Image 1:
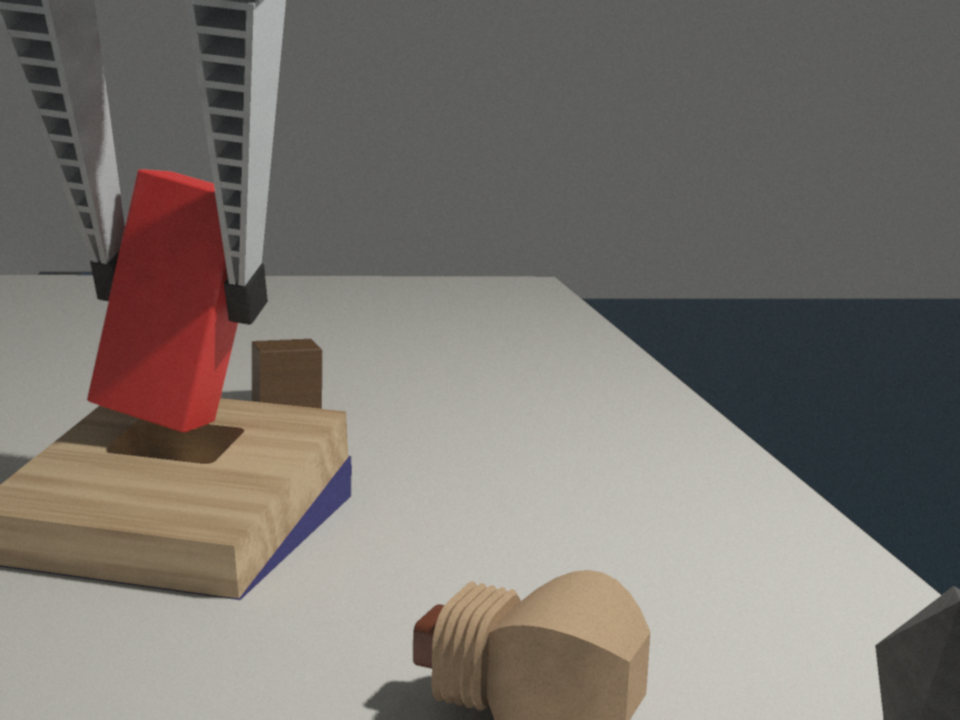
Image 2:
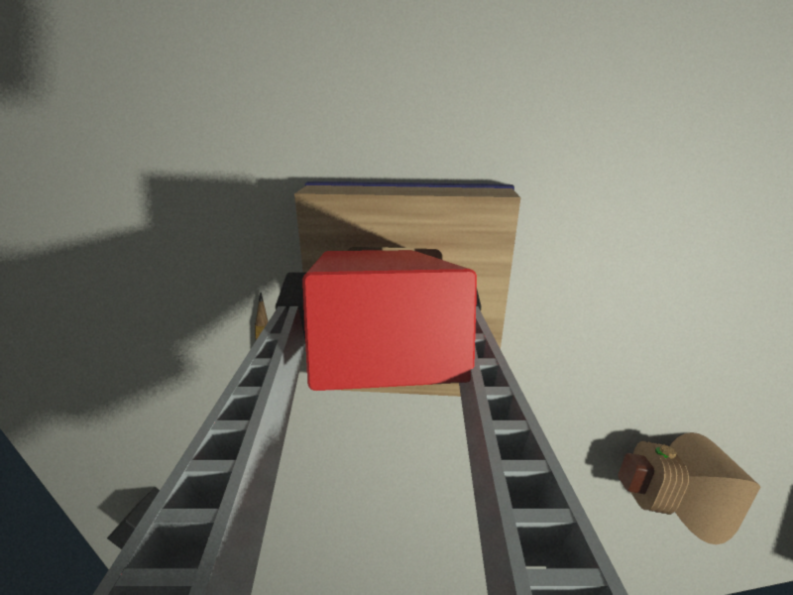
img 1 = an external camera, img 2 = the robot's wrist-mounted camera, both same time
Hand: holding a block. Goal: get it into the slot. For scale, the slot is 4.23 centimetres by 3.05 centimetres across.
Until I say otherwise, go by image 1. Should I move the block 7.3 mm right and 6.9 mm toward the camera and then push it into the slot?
Not yet. Tilt the block's tail end 18° left and 9° toward the camera, pivoting on its tip. Then make that move, and slide it straight in.
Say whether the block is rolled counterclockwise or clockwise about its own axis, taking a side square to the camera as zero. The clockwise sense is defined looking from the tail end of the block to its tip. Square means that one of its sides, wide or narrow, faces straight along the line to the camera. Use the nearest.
Clockwise
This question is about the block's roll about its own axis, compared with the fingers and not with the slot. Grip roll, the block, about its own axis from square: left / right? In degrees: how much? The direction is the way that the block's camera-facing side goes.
0°
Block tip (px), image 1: (151, 411)
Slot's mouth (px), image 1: (175, 440)
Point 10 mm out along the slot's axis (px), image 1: (173, 414)
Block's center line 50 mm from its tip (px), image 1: (182, 277)
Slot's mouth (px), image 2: (394, 280)
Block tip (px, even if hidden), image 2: (370, 282)
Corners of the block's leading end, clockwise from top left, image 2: (324, 252), (413, 251), (413, 310), (326, 313)
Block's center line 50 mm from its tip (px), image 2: (380, 303)
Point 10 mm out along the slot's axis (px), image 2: (392, 289)
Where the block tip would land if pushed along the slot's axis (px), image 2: (372, 274)
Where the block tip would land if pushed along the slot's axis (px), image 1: (154, 434)
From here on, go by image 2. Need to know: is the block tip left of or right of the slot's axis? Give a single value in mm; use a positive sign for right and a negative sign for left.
-10.0
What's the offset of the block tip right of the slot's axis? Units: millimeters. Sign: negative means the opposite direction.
-10.0
